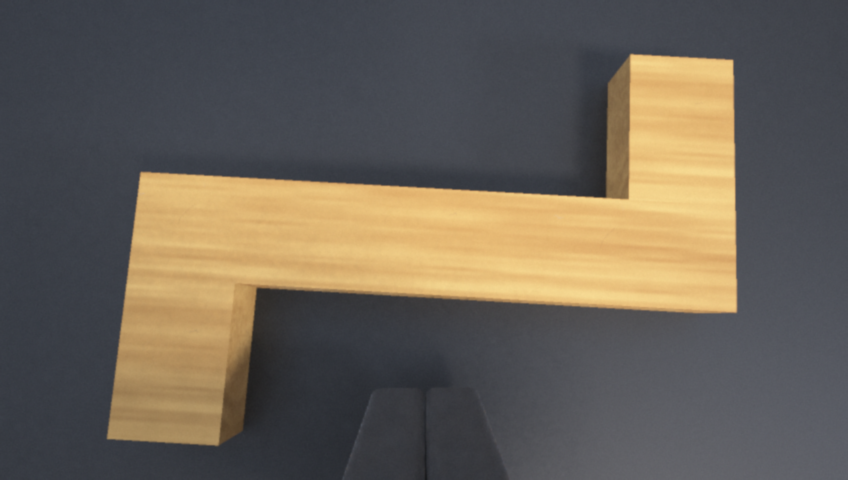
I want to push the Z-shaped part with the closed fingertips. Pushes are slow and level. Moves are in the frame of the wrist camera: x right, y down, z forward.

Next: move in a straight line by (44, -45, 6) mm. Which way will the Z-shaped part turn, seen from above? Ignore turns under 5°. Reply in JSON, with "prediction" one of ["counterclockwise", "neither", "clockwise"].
{"prediction": "counterclockwise"}
